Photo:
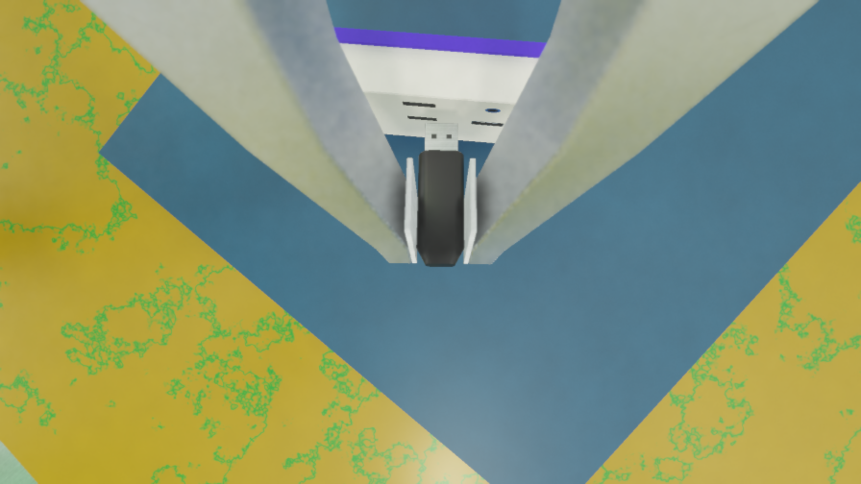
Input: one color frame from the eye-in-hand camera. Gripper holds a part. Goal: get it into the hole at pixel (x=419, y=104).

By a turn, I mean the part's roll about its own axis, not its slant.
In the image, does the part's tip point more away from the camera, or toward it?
away
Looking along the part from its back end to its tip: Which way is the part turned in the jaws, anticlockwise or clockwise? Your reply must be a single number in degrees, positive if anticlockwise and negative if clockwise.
0
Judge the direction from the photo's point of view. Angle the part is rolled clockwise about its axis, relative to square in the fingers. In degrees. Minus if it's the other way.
0
